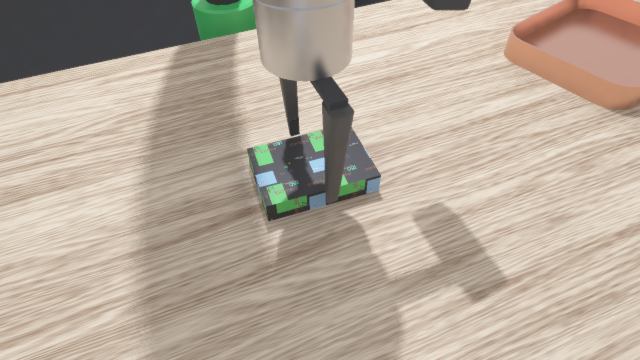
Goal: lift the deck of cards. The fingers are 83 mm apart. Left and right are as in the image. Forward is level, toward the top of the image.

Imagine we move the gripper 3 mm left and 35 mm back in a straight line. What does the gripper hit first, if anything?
The deck of cards
